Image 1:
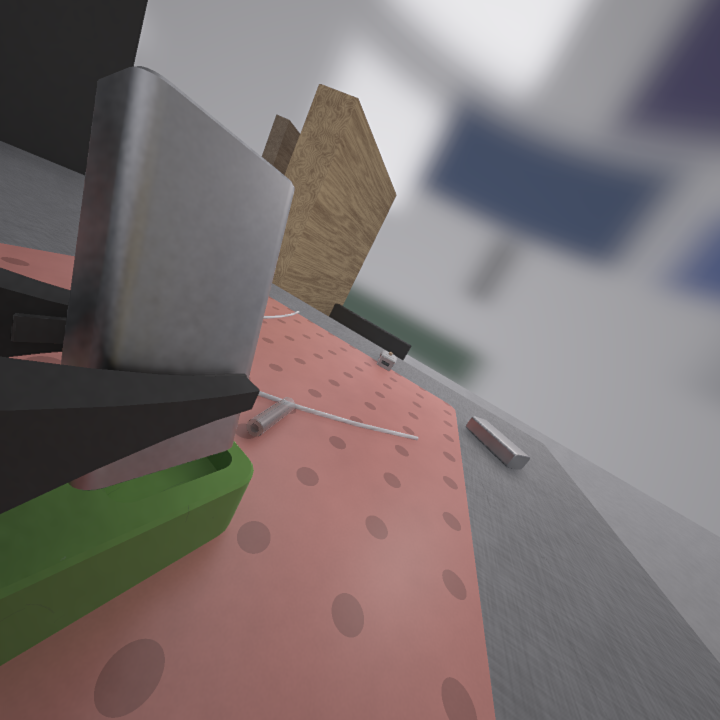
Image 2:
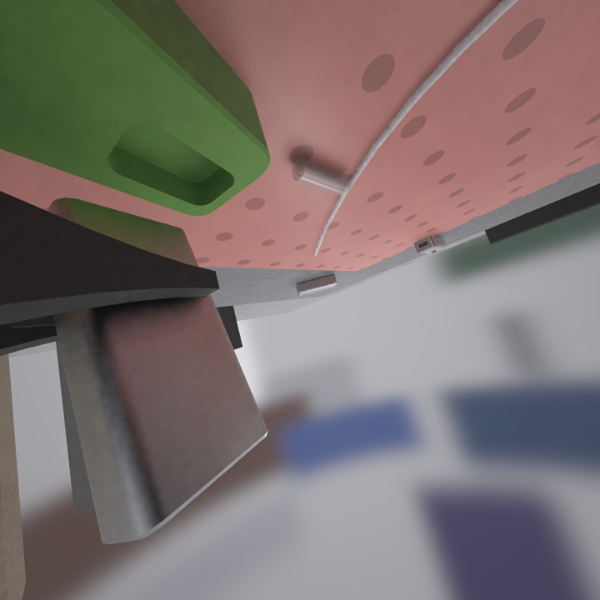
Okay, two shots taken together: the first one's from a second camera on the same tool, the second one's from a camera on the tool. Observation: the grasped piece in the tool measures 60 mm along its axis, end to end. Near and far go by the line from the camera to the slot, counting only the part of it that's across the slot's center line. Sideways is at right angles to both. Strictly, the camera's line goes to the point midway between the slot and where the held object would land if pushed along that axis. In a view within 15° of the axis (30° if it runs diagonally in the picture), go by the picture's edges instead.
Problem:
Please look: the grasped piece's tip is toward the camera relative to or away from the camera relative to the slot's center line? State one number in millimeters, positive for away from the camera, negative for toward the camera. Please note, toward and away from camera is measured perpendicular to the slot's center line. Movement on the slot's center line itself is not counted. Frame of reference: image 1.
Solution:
-16.3
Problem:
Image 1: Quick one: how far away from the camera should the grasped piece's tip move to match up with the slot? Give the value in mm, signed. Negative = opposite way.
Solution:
16.3
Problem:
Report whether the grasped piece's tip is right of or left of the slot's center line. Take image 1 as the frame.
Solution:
left
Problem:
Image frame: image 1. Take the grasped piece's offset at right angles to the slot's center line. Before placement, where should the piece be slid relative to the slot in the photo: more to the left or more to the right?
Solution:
It should be slid more to the right.
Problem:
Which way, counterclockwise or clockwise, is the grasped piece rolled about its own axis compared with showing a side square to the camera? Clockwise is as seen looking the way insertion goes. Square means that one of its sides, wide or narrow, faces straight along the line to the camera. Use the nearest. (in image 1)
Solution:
counterclockwise
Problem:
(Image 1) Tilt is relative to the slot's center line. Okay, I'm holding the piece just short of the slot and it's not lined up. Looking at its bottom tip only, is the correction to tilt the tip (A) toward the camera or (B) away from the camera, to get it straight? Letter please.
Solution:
B
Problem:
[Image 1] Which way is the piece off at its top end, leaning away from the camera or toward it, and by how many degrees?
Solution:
Away from the camera, 11.0°
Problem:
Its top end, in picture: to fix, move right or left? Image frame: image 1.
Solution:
right
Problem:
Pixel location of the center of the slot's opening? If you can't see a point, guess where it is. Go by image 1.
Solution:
[170, 457]
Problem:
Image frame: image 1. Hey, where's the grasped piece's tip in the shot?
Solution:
[155, 448]
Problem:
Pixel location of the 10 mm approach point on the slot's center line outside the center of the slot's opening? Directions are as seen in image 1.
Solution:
[181, 429]
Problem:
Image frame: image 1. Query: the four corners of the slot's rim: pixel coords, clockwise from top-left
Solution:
[85, 450], [206, 424], [238, 463], [114, 509]
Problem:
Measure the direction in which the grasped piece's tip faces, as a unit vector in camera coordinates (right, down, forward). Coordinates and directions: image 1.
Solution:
[-0.29, 0.95, 0.15]
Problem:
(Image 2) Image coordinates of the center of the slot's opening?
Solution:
[179, 173]
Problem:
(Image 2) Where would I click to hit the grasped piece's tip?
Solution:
[122, 235]
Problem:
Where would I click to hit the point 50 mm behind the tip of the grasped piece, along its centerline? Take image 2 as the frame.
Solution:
[185, 426]
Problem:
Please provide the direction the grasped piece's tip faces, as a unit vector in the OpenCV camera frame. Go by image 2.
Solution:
[-0.45, -0.86, 0.24]
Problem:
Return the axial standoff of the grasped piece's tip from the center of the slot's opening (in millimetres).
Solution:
17.7 mm
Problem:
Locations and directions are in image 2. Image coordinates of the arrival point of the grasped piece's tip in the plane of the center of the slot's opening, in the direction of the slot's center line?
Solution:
[112, 175]
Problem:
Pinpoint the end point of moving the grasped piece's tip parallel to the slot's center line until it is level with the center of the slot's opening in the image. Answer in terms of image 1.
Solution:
[134, 508]
